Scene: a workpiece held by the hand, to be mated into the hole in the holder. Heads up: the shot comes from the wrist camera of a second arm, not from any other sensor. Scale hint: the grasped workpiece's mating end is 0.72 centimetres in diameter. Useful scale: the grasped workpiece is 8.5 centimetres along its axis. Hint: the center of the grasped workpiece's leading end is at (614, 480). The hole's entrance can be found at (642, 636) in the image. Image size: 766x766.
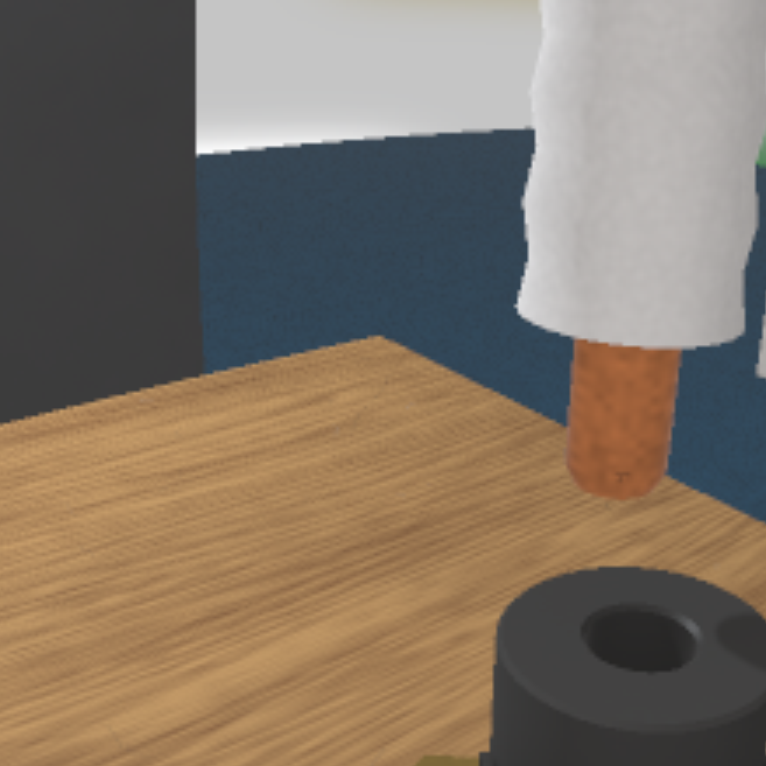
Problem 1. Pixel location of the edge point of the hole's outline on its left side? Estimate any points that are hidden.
(586, 629)
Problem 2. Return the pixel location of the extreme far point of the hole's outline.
(645, 606)
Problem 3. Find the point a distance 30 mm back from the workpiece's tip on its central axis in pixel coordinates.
(655, 45)
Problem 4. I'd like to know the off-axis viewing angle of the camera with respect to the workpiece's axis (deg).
65°
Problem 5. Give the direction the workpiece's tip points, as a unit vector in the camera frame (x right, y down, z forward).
[-0.07, 0.94, 0.34]
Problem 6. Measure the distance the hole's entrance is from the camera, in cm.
6.9 cm
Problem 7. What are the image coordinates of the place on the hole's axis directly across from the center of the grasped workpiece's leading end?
(657, 524)
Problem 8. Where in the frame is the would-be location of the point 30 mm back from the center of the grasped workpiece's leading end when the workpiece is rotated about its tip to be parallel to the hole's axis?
(654, 45)
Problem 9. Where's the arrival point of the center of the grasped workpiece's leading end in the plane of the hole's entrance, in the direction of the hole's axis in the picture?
(602, 586)
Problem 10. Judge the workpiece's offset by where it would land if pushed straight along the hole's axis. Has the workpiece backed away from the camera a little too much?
Yes
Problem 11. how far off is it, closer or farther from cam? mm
farther, 6.1 mm
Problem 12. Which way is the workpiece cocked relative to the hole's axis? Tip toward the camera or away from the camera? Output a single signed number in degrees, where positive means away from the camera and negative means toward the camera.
0
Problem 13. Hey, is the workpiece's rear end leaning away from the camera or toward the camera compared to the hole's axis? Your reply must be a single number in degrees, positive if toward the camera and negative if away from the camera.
0
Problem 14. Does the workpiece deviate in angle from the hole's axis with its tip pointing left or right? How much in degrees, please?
0°
